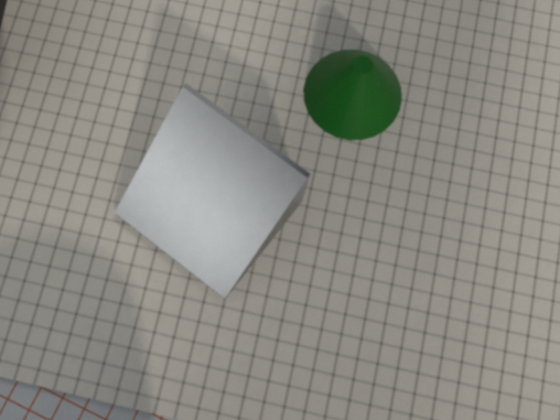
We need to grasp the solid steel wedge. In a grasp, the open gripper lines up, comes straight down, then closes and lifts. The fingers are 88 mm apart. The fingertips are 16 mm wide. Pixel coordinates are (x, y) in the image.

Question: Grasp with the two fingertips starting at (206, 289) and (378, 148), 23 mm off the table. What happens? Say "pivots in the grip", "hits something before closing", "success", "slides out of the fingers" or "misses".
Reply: slides out of the fingers
